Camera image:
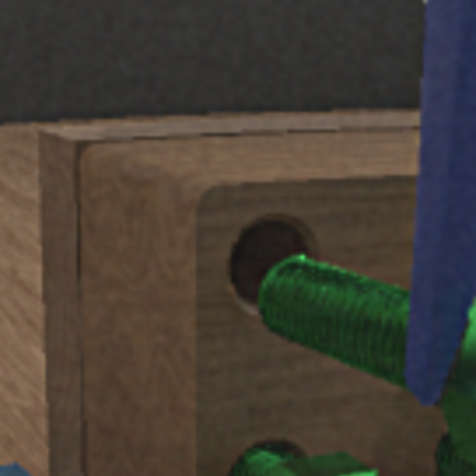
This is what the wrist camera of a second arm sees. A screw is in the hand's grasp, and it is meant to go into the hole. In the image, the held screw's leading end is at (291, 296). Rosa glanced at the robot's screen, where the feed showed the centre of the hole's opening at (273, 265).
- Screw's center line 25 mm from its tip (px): (373, 326)
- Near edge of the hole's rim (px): (237, 248)
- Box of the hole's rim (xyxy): [233, 221, 313, 309]
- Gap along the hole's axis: 7.0 mm
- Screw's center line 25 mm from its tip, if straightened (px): (357, 329)
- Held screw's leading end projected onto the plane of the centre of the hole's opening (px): (274, 288)
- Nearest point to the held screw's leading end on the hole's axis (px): (290, 273)
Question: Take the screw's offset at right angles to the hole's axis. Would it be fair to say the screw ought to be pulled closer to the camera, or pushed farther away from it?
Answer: pulled
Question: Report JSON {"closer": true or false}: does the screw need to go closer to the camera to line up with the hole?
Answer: {"closer": true}
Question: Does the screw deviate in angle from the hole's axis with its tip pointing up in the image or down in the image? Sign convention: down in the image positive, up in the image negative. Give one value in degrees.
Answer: 3.5
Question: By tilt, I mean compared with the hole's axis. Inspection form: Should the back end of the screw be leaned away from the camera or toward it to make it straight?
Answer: The back end should be leaned 6.9° toward the camera.
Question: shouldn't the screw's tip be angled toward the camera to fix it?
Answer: no
